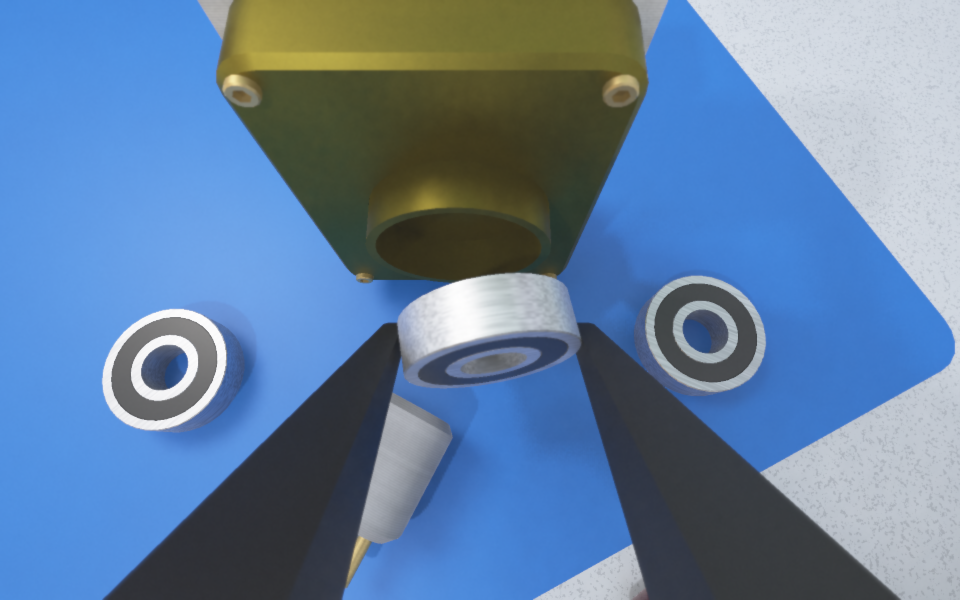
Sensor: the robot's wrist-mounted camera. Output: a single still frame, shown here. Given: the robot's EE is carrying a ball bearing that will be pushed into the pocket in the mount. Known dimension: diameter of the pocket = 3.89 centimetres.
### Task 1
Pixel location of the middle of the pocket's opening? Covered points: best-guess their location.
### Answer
(458, 252)
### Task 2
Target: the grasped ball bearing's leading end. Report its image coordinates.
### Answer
(483, 313)
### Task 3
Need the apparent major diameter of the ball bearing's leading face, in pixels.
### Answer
173 px
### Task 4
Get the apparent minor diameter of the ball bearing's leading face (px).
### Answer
62 px
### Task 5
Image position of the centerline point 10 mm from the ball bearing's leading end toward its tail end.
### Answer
(492, 355)
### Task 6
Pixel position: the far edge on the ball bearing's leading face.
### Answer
(482, 339)
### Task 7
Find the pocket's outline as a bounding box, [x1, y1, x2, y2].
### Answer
[375, 213, 541, 280]
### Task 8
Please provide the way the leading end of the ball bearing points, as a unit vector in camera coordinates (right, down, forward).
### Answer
[-0.18, -0.91, 0.38]
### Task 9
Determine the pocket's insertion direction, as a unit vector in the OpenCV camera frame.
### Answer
[0.00, -0.95, 0.31]
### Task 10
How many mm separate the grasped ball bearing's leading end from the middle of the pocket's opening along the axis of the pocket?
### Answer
15.4 mm
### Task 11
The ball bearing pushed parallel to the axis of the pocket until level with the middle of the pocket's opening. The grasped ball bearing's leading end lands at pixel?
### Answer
(483, 250)
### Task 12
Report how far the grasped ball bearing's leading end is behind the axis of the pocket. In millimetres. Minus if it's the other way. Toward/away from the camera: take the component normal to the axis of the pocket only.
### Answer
-1.2
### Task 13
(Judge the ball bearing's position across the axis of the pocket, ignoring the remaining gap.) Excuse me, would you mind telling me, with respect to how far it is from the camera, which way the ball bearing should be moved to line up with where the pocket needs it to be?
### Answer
Farther from the camera
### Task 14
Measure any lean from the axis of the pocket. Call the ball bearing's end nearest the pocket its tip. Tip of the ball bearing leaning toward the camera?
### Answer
No
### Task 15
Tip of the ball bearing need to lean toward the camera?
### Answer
Yes
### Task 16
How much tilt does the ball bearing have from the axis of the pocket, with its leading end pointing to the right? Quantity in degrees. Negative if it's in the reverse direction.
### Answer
-10
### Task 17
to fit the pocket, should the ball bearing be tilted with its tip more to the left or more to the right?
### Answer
right
